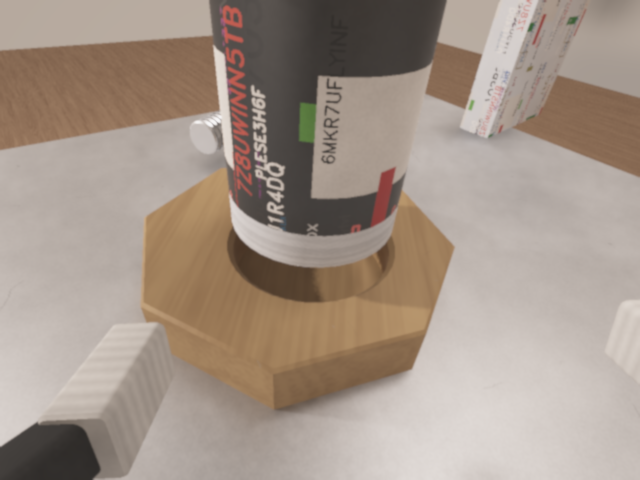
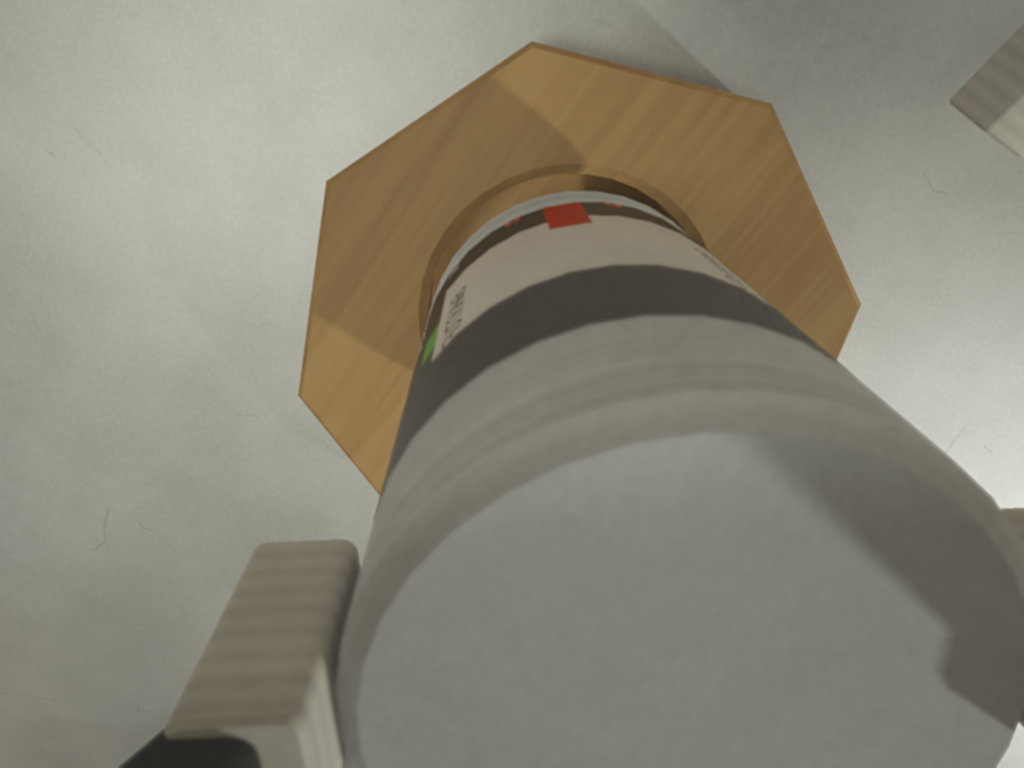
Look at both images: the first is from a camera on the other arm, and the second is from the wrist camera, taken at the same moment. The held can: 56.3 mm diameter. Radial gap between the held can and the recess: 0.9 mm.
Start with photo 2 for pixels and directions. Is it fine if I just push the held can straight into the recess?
Yes. It's lined up and straight, so push it straight in.
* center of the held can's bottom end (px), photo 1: (313, 216)
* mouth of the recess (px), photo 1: (312, 239)
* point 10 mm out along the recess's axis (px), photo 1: (313, 218)
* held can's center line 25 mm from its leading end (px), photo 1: (317, 152)
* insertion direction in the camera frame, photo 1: [-0.06, 0.77, 0.63]
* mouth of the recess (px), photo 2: (568, 319)
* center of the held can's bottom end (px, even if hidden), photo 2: (574, 337)
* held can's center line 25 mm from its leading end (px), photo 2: (589, 388)
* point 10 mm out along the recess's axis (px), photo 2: (573, 335)
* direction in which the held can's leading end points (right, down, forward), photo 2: [-0.02, -0.39, 0.92]
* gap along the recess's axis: 10 mm
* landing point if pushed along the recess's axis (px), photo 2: (569, 320)
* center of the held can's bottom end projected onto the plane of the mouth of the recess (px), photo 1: (311, 239)
